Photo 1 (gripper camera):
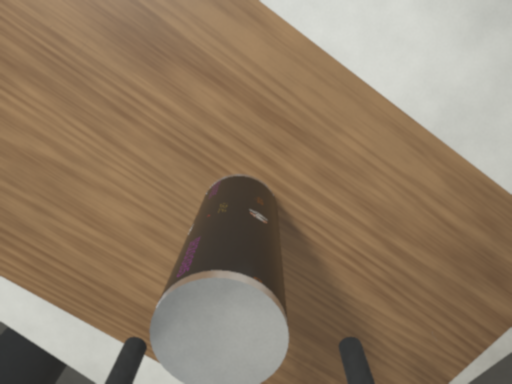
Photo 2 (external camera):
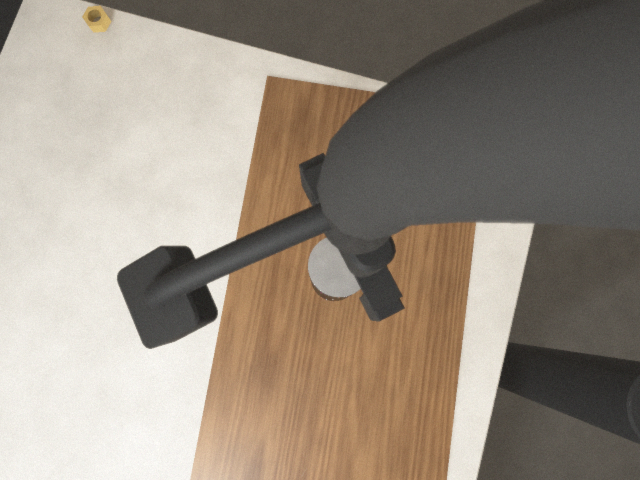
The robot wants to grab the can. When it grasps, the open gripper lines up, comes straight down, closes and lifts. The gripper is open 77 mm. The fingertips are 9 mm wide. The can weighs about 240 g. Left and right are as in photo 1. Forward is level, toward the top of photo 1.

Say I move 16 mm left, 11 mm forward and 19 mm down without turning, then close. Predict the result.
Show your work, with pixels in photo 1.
Open fingertips: (120, 293) and (294, 293)
Their height above the table: 108 mm
Way in: clear.
The fingers overlap it by 26 mm from their tips.
Width at the pads: 53 mm
Once gripped, the pads press on it about 5° from head-on.
Weight: about 240 g
Center of mass: (232, 254), 3 mm horizontally from the middle of where it's gripped
The pads can hold that.
Answer: It's held firmly, and lifts cleanly.

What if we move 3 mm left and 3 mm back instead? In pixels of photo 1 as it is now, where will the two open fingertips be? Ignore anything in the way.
(141, 350) and (330, 350)

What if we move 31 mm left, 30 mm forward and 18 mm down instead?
(79, 255) and (260, 254)

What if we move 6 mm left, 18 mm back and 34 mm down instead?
(157, 326) and (310, 326)

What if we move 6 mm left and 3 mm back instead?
(134, 350) and (323, 350)

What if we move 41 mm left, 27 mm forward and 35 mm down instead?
(77, 245) and (240, 244)

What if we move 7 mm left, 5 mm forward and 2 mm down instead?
(131, 330) and (321, 330)

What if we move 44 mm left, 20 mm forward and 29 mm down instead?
(67, 263) and (233, 262)
